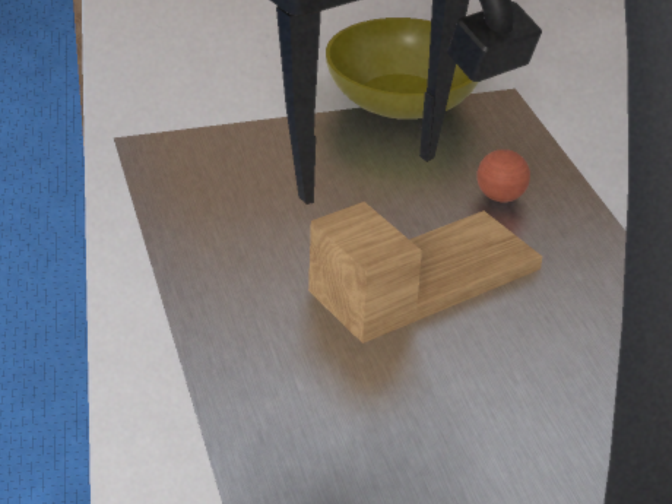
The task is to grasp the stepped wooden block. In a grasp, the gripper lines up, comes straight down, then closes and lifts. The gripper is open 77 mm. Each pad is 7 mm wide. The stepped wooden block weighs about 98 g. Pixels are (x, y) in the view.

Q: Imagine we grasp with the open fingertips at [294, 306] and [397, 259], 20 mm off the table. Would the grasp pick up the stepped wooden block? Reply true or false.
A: true
